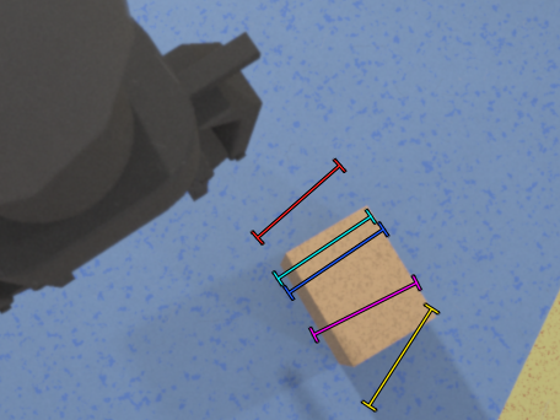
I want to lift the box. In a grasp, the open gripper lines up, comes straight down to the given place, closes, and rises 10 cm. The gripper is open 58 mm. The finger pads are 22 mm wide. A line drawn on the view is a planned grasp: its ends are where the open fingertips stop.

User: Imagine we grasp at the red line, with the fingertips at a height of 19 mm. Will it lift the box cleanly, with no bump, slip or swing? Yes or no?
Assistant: No
